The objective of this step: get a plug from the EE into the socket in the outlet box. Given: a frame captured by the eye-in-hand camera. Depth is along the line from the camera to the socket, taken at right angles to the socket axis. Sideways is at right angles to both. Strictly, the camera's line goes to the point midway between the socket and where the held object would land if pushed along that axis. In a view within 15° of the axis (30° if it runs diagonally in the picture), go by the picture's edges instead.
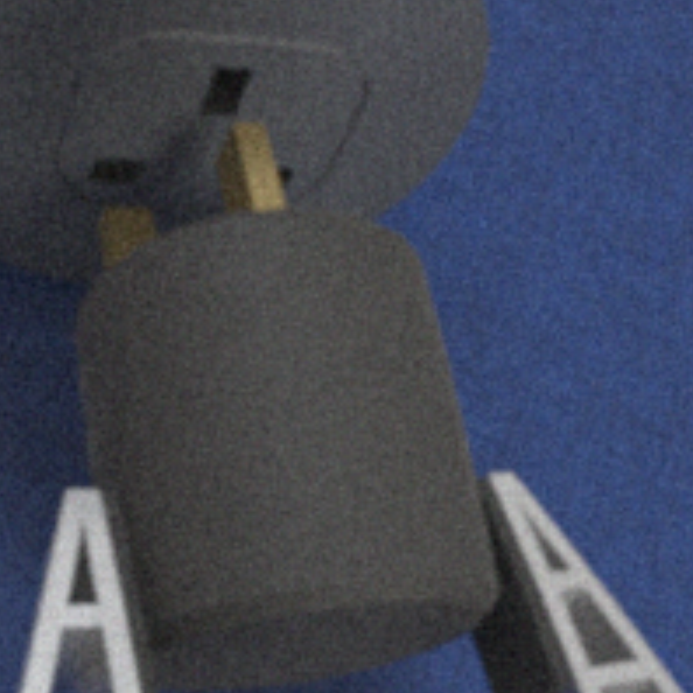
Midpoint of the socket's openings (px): [210, 130]
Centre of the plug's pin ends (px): [221, 175]
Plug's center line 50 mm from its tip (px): [292, 550]
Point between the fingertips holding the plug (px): [290, 517]
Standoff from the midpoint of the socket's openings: 8 mm
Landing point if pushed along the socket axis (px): [211, 130]

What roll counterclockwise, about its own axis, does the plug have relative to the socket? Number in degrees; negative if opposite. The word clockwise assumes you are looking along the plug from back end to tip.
0

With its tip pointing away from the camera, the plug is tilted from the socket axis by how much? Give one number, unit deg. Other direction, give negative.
-3

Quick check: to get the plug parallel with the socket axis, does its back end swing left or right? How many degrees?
0°
